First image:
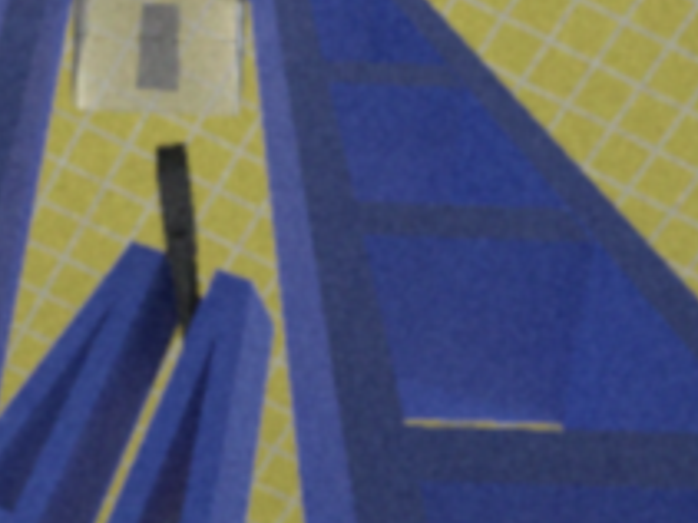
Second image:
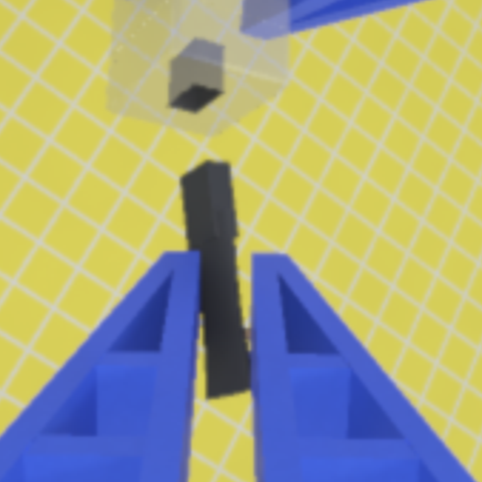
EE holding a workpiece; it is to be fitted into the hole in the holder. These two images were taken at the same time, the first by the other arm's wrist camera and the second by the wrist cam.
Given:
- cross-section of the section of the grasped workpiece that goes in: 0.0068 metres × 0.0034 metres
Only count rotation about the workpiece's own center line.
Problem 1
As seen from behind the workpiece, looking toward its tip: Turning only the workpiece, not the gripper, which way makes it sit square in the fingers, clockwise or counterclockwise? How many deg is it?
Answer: 30.7 deg counterclockwise

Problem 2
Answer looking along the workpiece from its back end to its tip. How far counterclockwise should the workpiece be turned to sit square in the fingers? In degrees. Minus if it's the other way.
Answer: 30.7

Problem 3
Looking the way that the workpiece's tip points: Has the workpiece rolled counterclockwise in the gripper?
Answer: no
